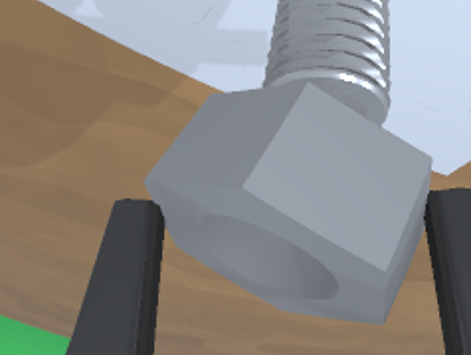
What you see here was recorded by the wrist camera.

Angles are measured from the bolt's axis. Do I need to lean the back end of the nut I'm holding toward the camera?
No.
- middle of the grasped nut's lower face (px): (319, 164)
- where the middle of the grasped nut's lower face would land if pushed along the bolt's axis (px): (324, 113)
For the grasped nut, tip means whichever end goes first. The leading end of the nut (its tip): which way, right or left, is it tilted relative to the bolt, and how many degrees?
Right, 19.6°
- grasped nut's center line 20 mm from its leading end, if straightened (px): (309, 270)
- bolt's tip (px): (324, 112)
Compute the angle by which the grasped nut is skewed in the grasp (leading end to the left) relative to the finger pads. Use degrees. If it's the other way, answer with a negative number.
-27.1
